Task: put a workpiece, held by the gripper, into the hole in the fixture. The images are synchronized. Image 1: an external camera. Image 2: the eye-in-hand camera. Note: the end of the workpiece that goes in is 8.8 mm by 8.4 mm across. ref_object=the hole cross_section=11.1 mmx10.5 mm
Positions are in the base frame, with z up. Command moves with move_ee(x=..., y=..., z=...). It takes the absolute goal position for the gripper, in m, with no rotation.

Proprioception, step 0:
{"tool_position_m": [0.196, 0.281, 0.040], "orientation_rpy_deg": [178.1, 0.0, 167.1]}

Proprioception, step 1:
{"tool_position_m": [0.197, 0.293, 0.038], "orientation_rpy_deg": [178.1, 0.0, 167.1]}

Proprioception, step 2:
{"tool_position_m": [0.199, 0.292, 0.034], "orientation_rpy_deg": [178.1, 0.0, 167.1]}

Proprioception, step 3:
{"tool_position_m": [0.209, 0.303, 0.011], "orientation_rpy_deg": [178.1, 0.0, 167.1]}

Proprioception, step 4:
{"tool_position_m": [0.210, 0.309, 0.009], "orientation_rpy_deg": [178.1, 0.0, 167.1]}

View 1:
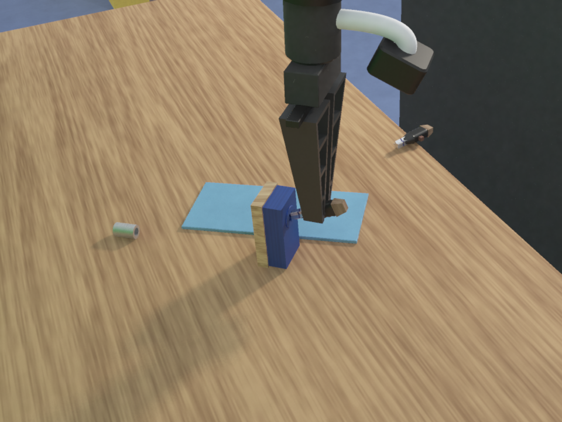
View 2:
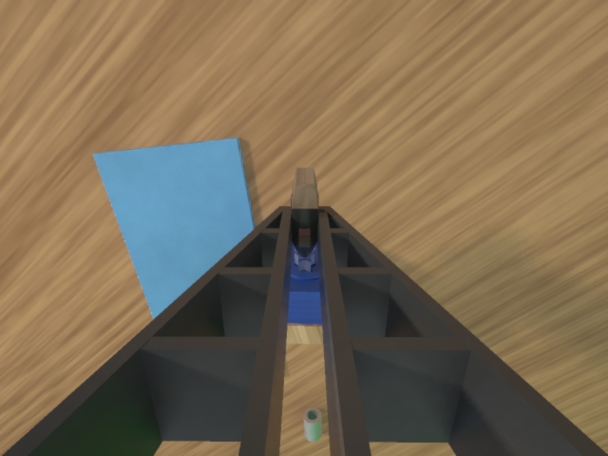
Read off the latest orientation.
[178.1, 0.0, 167.1]
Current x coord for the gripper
0.210
